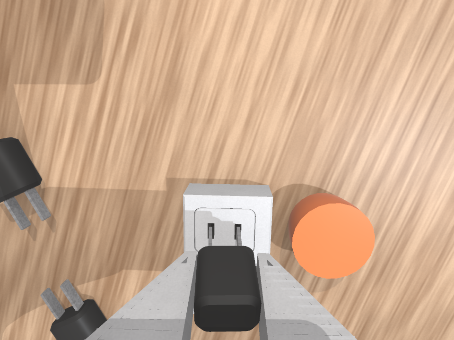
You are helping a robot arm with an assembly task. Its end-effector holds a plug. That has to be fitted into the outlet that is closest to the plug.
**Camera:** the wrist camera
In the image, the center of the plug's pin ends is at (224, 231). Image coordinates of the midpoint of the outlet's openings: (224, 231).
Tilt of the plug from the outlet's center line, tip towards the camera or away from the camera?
towards
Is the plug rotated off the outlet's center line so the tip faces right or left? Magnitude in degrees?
5° left
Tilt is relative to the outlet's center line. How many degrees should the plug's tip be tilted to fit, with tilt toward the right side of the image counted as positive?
5°
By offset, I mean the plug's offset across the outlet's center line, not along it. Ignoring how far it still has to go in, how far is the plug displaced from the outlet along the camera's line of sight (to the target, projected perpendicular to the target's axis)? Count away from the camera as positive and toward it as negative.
-1.0 mm
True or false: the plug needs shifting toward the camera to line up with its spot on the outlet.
False
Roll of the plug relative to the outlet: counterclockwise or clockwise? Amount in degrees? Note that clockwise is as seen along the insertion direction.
0°
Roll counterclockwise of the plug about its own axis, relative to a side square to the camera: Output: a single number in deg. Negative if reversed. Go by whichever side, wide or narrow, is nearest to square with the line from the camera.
-3
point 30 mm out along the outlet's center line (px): (221, 264)
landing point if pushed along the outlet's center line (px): (224, 229)
